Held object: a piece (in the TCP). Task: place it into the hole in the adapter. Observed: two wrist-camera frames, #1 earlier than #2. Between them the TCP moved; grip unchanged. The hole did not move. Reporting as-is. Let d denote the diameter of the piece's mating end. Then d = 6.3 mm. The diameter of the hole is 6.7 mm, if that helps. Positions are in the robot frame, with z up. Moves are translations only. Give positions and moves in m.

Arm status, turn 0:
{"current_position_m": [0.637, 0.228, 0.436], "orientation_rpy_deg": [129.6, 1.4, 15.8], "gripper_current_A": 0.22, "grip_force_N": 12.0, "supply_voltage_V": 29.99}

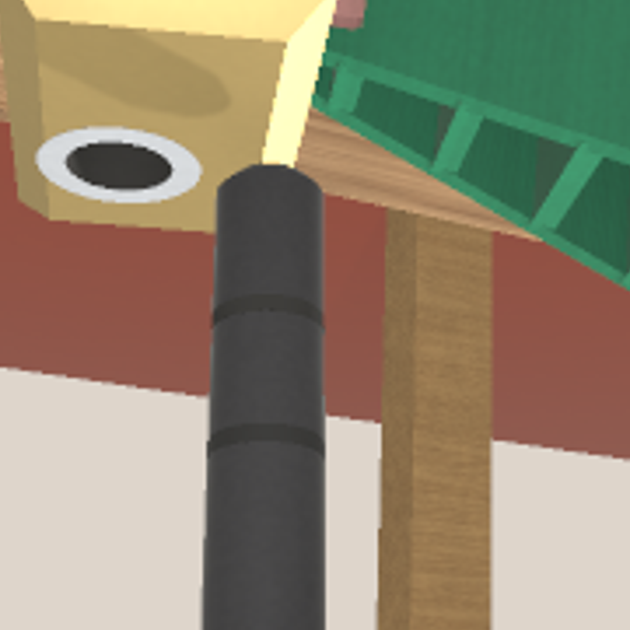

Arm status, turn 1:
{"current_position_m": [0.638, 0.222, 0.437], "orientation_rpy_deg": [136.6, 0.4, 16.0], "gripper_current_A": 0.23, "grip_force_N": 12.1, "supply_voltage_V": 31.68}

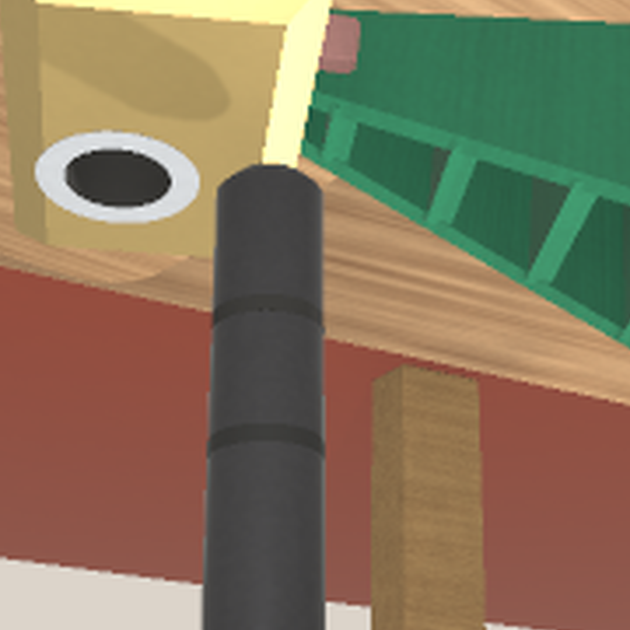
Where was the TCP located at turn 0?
[0.637, 0.228, 0.436]
